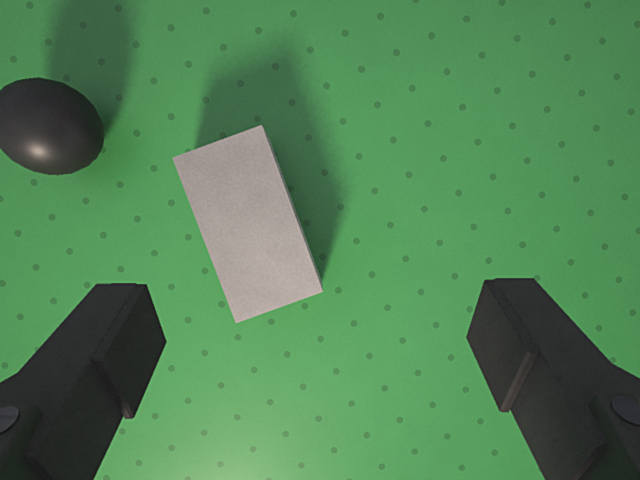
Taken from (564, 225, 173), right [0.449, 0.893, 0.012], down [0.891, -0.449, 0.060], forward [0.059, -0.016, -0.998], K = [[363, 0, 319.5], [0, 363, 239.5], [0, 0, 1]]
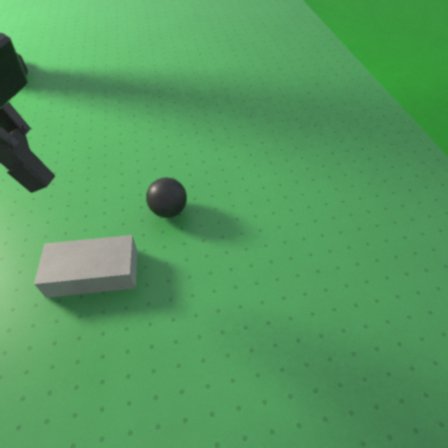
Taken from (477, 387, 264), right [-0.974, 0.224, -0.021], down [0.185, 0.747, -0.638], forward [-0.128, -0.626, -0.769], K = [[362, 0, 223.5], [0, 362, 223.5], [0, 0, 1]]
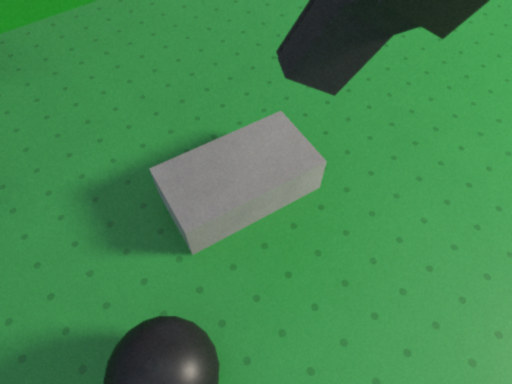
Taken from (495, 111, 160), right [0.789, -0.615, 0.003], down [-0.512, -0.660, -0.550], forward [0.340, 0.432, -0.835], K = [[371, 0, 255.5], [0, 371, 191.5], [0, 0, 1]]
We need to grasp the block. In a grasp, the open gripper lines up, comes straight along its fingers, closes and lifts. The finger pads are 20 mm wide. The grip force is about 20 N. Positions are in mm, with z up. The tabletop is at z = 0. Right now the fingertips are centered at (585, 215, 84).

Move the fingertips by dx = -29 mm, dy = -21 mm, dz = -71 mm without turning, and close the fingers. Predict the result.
It's held firmly, and lifts cleanly.

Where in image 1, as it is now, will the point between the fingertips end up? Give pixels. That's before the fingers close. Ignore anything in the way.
(244, 233)
